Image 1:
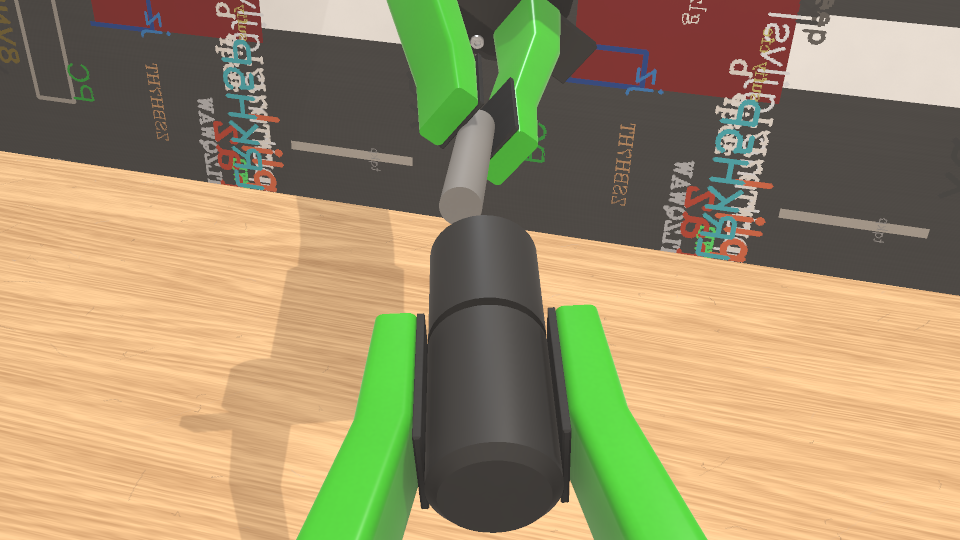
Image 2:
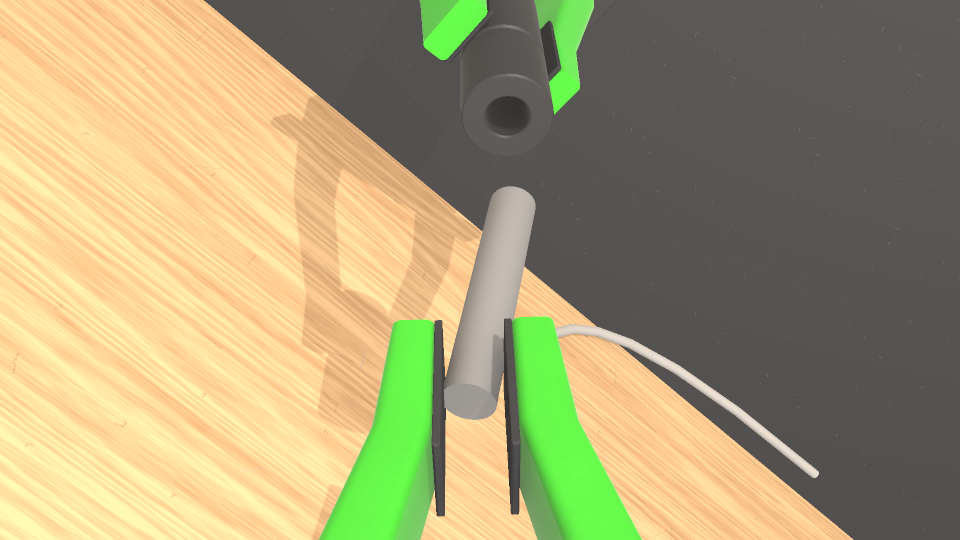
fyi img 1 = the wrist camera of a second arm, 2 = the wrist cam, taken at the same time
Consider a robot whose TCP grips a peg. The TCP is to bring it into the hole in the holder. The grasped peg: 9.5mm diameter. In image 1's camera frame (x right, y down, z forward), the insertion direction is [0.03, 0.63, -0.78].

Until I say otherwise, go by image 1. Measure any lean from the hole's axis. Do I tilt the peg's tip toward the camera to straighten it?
No.
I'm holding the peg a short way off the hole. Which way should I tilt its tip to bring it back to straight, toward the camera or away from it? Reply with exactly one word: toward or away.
away
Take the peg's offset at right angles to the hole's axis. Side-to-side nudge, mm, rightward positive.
4.4 mm
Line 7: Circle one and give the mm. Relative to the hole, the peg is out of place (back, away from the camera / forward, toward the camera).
Back, away from the camera, 5.2 mm
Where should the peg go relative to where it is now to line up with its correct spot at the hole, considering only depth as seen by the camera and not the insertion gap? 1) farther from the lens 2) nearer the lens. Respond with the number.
2
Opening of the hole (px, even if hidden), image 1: [483, 257]
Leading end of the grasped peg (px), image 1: [460, 206]
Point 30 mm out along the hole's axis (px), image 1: [479, 173]
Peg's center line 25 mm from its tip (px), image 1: [469, 164]
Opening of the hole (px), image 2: [507, 117]
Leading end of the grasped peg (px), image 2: [512, 204]
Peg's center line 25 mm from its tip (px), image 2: [494, 288]
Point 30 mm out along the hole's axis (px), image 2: [514, 191]
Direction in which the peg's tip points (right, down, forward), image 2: [0.17, -0.68, 0.71]
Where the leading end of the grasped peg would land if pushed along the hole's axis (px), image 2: [507, 143]
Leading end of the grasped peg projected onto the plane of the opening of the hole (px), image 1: [461, 278]
